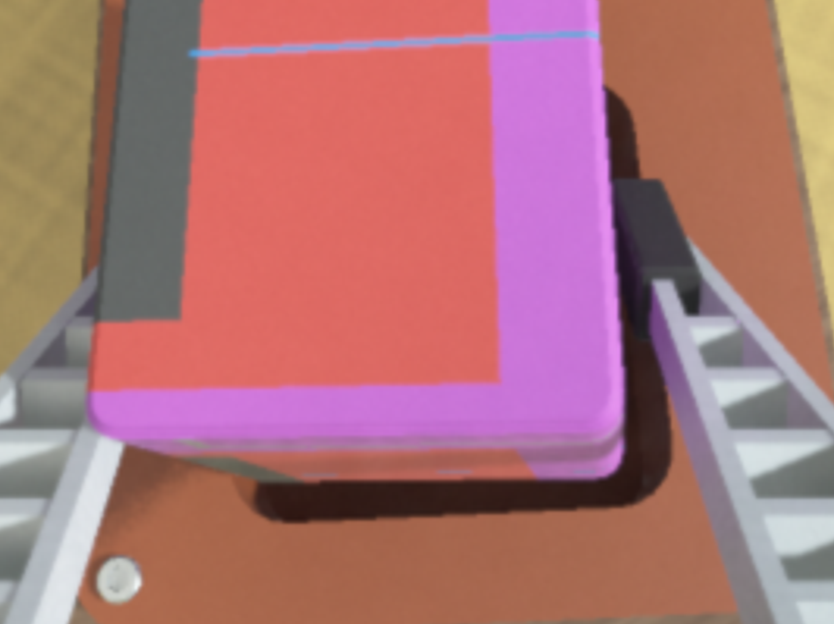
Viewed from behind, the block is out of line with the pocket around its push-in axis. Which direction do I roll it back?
Counterclockwise

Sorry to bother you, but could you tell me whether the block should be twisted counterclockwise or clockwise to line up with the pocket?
Counterclockwise

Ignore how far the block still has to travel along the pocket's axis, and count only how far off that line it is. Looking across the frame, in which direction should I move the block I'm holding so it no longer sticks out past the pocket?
To the right.

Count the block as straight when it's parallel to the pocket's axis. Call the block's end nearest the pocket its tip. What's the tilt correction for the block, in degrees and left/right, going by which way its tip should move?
5° left

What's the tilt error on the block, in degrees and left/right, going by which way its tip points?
5° right

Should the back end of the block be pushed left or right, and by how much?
Right, 5°
